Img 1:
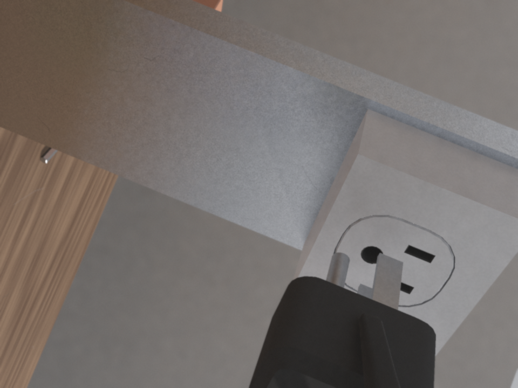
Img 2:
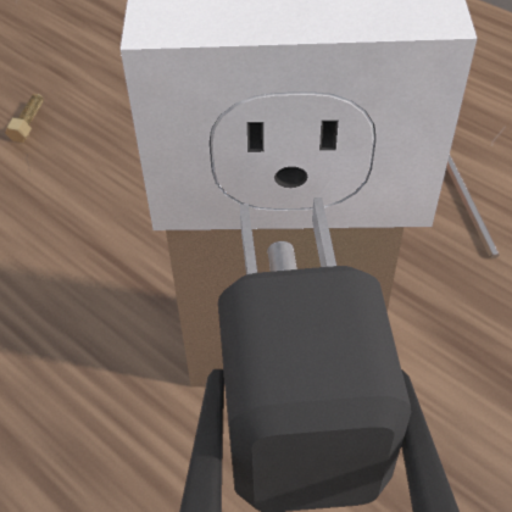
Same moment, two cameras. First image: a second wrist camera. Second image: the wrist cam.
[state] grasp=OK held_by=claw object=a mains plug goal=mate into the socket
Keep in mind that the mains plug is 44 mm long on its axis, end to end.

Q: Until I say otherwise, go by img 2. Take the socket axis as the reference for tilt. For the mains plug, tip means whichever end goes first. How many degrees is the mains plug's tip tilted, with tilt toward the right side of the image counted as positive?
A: -5.3°

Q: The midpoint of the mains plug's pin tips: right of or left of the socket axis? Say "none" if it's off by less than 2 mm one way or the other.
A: Left

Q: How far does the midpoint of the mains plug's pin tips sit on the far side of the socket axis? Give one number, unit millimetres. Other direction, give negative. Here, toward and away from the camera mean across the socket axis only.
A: 9

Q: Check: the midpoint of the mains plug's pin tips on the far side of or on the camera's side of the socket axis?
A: Far side
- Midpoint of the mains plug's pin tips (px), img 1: (361, 266)
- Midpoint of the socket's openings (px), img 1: (391, 263)
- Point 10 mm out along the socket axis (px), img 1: (389, 286)
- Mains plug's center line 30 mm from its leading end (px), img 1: (344, 360)
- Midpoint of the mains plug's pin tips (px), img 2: (280, 228)
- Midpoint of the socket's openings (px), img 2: (291, 156)
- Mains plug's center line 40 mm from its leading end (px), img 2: (315, 447)
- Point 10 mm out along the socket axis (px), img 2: (294, 199)
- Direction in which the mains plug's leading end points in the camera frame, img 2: [-0.05, -0.73, 0.68]
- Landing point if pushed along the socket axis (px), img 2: (278, 187)
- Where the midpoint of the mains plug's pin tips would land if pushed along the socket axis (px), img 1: (365, 245)
